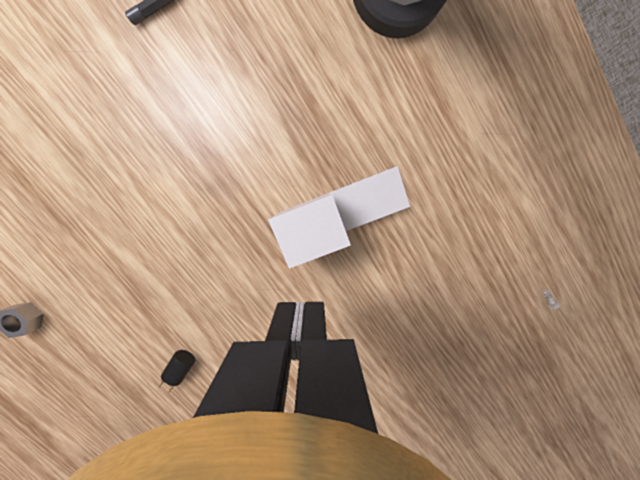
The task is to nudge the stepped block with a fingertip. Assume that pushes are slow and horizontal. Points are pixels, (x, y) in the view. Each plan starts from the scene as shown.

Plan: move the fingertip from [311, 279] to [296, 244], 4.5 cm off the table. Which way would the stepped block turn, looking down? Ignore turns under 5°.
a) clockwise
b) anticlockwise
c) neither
a

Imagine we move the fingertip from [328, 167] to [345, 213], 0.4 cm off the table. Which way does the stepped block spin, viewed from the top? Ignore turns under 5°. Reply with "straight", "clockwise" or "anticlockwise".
clockwise
